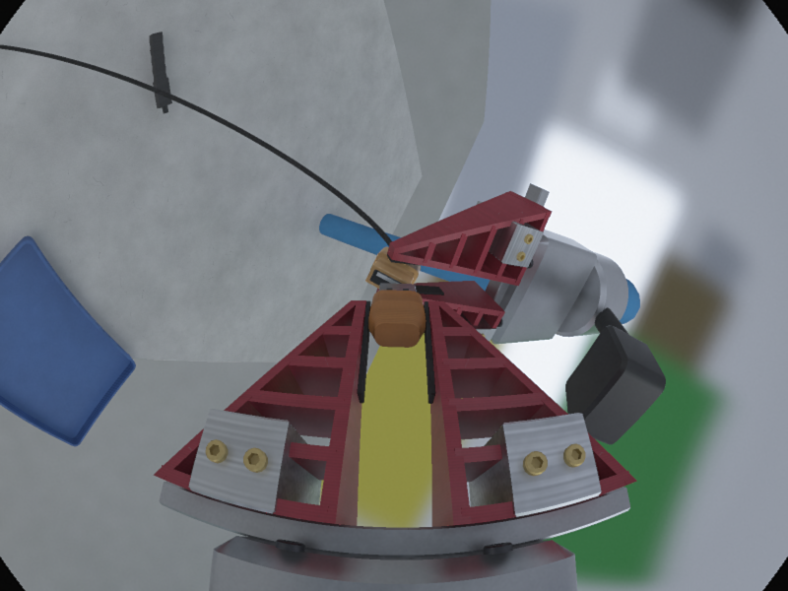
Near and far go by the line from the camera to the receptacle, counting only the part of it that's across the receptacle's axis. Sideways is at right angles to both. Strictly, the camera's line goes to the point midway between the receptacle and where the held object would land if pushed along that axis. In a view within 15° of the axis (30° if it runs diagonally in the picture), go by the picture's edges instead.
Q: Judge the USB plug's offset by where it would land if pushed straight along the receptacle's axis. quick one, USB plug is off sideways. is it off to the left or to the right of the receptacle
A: to the right

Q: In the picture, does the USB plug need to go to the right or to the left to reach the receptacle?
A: It needs to go to the left.

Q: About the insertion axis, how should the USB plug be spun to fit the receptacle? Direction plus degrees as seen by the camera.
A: CW 25°

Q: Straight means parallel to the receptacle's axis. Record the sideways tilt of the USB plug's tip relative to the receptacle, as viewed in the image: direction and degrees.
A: Left, 9°

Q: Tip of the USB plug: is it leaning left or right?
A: Left.
